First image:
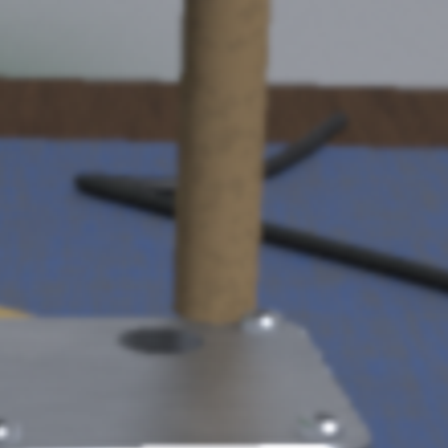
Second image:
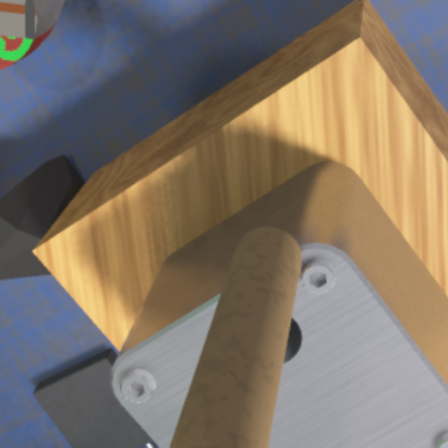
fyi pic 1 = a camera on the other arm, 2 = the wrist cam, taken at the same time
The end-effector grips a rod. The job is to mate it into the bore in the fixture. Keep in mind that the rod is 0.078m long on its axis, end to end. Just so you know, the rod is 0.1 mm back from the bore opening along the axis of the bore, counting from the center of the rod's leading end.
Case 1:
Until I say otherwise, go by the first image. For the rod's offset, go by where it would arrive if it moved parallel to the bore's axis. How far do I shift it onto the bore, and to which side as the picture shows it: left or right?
6.4 mm to the left

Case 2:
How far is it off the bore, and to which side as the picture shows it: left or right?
6.4 mm to the right

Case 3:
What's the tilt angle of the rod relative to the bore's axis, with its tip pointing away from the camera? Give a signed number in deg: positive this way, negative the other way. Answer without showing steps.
0

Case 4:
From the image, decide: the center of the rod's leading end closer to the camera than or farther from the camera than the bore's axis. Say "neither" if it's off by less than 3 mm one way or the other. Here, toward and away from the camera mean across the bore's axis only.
farther

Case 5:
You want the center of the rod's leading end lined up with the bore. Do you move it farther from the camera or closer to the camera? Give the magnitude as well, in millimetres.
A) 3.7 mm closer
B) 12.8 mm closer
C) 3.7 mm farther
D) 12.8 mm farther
B
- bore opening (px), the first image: [159, 340]
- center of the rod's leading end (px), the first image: [214, 310]
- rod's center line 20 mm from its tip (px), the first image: [220, 149]
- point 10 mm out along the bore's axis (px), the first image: [162, 258]
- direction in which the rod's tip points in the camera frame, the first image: [-0.03, 0.92, 0.39]
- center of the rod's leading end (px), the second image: [268, 257]
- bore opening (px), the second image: [268, 337]
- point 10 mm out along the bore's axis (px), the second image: [260, 377]
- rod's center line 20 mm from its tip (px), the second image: [248, 333]
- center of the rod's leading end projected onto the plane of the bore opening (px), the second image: [268, 256]
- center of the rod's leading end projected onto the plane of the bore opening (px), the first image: [214, 311]
